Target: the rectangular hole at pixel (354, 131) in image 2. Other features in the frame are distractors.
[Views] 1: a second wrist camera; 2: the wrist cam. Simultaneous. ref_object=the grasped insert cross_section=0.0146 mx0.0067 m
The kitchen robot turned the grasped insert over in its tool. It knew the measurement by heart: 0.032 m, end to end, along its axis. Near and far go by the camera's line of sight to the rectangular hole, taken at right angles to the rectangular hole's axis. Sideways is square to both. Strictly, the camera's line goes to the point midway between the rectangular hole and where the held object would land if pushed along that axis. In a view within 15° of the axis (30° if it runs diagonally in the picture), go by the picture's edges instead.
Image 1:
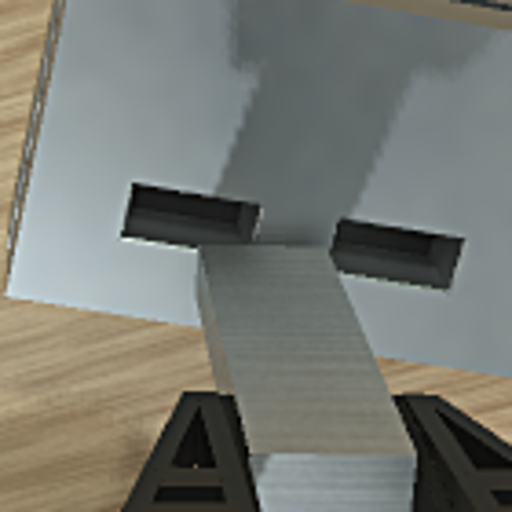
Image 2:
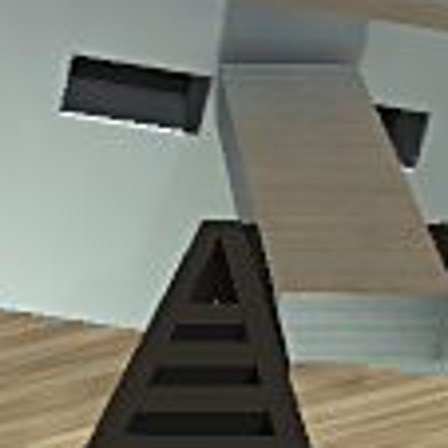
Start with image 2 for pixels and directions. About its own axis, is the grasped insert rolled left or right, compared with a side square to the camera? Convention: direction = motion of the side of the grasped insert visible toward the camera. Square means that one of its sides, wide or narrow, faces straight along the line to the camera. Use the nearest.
Right

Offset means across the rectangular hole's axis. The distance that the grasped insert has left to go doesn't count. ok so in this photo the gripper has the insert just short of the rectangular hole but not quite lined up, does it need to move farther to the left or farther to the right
farther to the right

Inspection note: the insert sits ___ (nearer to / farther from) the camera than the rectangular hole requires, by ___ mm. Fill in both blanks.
Nearer to, 8.1 mm

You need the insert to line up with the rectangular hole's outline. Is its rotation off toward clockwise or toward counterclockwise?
It's off toward counterclockwise.

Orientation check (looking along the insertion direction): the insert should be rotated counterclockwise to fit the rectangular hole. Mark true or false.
False
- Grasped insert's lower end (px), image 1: [260, 271]
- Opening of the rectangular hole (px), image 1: [191, 222]
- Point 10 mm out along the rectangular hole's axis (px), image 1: [204, 273]
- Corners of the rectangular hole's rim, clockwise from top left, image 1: [134, 184], [262, 206], [247, 258], [121, 238]
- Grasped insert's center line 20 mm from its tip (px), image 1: [299, 390]
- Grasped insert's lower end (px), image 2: [285, 91]
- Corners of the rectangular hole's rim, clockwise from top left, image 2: [295, 92], [429, 114], [412, 169], [279, 148]
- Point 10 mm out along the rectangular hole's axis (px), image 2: [378, 193]
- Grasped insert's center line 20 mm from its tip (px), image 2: [327, 222]
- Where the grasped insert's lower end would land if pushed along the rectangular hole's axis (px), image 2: [283, 85]
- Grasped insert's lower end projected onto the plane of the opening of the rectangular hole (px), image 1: [258, 265]

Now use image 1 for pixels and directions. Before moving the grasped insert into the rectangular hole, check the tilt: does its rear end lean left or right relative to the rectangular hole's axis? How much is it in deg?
0.0 degrees

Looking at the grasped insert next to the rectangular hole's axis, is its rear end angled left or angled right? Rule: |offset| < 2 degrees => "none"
none

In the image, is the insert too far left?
No

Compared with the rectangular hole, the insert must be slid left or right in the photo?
Left
